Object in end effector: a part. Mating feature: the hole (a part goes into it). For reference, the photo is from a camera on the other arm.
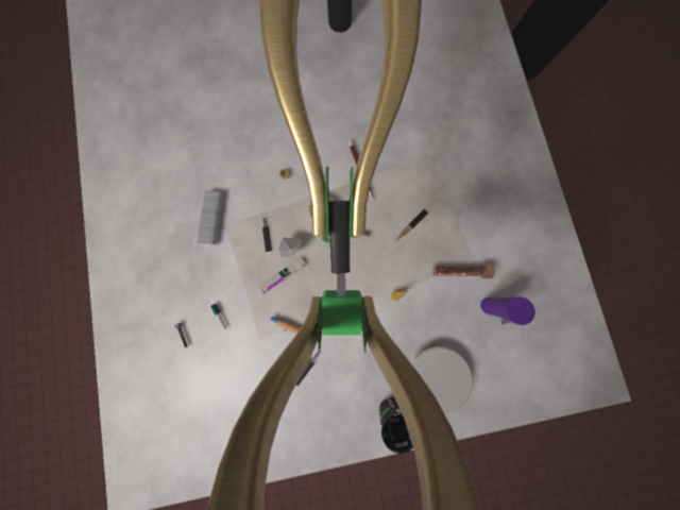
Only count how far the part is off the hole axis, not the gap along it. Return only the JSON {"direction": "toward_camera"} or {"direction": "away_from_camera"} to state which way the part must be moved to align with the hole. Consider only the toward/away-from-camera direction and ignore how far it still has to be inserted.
{"direction": "away_from_camera"}

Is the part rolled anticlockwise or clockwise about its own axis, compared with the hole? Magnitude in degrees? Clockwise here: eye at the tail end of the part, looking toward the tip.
Can't tell exactly from this view: probably between 42° clockwise and 15° anticlockwise. A closer look or another angle would help.

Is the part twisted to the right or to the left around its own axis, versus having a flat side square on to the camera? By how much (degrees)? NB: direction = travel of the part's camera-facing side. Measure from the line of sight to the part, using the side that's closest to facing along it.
Hard to tell from this view: probably between 30° left and 27° right. I'd look again from closer, or from another side.

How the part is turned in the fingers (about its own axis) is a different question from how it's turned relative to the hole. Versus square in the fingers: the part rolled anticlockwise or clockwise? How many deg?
Can't tell exactly from this view: somewhere between 30° clockwise and 27° anticlockwise. I'd look again from closer, or from another side.

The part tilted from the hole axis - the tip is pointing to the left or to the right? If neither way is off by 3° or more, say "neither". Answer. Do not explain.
neither

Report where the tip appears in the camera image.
[341, 295]

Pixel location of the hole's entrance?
[341, 293]

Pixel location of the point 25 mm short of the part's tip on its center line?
[340, 259]

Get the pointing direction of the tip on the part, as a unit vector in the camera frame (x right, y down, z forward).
[0.03, 0.93, 0.36]

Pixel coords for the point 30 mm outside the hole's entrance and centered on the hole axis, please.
[341, 250]

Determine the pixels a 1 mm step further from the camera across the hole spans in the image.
0.8

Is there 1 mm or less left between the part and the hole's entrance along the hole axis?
yes

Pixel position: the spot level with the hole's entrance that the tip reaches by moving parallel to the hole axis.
[341, 295]

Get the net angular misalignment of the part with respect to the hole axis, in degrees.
1
